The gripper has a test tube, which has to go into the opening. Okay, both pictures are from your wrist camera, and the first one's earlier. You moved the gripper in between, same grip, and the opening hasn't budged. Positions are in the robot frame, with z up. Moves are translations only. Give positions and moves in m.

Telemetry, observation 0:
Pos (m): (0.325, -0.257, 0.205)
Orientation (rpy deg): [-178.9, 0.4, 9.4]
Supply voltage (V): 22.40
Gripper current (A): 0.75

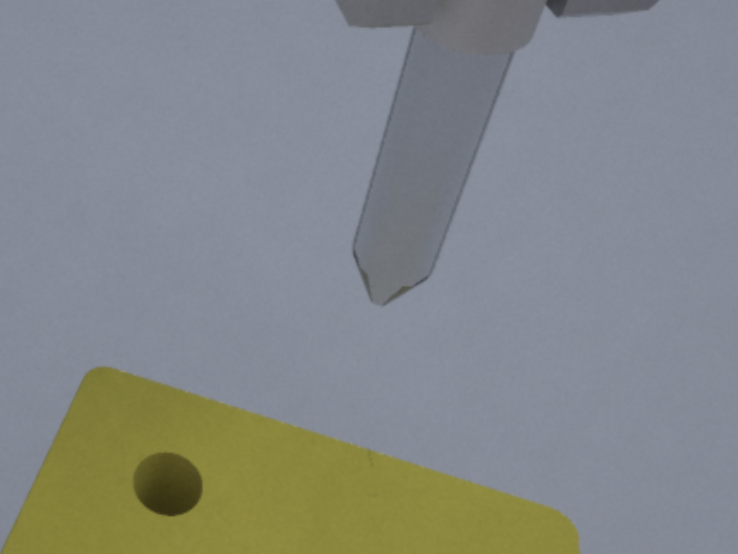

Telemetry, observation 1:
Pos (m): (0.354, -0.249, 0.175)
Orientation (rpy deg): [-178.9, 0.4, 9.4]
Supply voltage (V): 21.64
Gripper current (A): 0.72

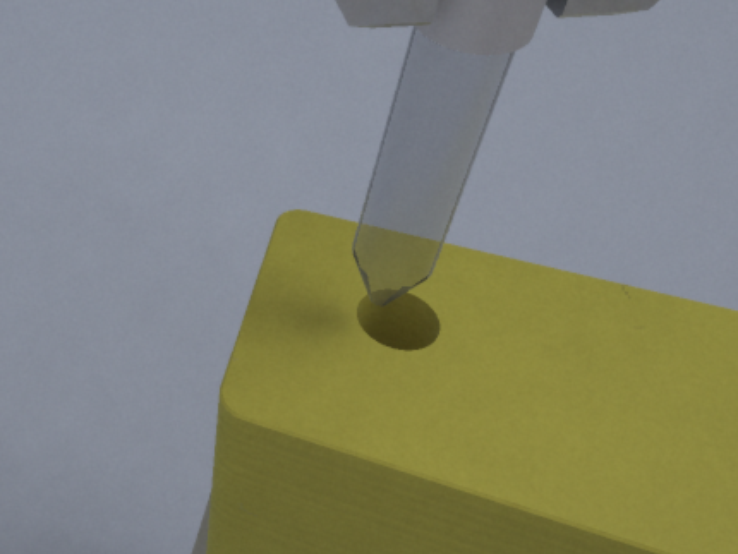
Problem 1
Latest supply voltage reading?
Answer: 21.64 V
